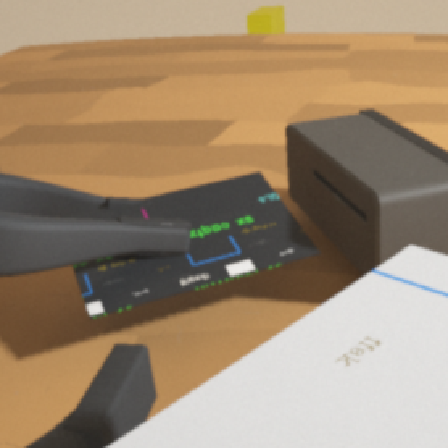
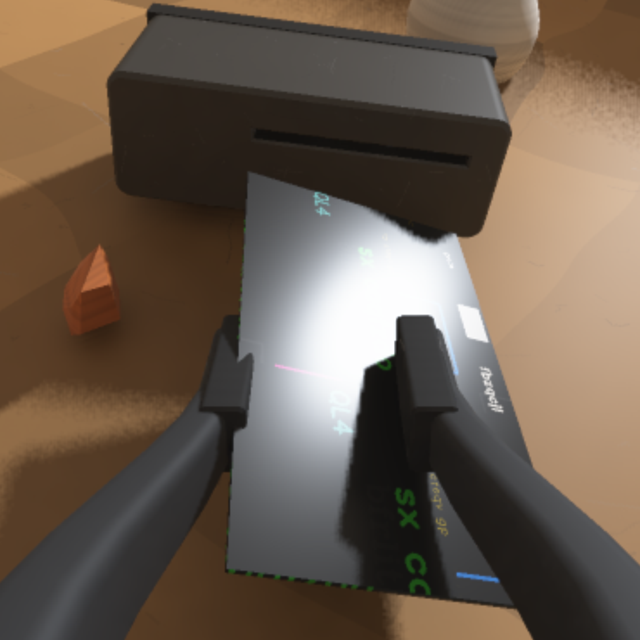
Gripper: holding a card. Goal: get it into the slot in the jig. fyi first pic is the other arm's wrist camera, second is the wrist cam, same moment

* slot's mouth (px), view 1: (337, 194)
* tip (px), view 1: (288, 210)
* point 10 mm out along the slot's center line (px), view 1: (313, 198)
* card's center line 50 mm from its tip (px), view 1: (166, 241)
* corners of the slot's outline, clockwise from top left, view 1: (312, 169), (366, 216), (366, 223), (312, 175)
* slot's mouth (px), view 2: (360, 148)
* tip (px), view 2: (356, 205)
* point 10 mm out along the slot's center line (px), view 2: (359, 170)
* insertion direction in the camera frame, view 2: [0.06, -0.58, 0.81]
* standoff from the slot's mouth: 20.6 mm
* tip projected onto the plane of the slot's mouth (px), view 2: (358, 158)
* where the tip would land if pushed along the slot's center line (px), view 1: (337, 201)
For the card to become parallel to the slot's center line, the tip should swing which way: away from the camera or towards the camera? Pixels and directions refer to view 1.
towards
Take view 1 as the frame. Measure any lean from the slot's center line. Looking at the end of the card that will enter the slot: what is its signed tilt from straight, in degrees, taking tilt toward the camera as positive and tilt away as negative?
-7°
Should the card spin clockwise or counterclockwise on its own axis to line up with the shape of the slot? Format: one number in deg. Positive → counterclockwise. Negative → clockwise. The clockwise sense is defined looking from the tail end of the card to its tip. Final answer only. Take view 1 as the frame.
17
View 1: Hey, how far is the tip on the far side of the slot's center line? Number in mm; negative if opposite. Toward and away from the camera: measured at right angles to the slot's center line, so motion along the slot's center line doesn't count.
1.3
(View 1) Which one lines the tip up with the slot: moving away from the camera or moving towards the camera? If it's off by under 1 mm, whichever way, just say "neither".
towards
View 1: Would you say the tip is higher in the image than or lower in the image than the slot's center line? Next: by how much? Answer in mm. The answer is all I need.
lower, 2.7 mm
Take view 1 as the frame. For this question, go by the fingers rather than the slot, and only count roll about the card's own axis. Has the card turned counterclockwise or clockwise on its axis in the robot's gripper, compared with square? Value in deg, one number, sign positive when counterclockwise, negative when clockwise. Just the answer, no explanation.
-23
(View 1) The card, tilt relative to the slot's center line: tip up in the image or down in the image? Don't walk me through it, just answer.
up
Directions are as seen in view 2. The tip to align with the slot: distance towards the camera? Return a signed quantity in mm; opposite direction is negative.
3.0
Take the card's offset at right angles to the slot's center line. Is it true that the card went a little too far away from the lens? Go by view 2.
Yes
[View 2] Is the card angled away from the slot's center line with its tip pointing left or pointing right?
left
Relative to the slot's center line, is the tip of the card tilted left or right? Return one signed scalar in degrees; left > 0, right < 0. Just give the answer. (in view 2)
7
